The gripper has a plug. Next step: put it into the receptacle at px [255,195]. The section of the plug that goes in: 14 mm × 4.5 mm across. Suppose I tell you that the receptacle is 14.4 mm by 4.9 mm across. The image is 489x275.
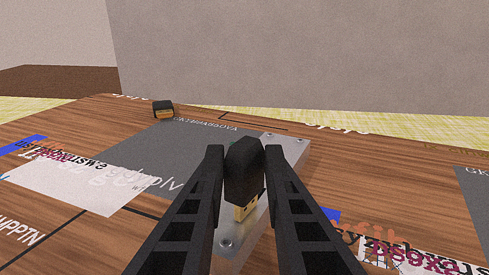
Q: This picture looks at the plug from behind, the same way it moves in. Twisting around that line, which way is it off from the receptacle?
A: Clockwise.
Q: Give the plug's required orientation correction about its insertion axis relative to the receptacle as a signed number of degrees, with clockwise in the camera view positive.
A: -6°
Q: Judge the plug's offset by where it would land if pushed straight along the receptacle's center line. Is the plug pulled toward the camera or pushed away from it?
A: pulled
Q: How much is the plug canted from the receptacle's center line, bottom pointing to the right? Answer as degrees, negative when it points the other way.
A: 0
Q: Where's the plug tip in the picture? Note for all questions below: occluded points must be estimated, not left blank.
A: [244, 211]
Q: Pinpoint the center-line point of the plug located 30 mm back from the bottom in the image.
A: [244, 148]
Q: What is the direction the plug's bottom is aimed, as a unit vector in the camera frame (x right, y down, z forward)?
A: [0.00, 0.90, 0.43]
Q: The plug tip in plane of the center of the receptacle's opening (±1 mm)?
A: Yes
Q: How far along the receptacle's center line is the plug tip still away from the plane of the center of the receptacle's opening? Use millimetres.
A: 0.7 mm
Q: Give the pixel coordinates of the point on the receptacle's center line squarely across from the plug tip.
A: [255, 194]
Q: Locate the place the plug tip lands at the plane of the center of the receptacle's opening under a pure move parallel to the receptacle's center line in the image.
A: [244, 212]
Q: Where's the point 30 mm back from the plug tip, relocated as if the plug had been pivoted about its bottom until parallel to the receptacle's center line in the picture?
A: [244, 148]
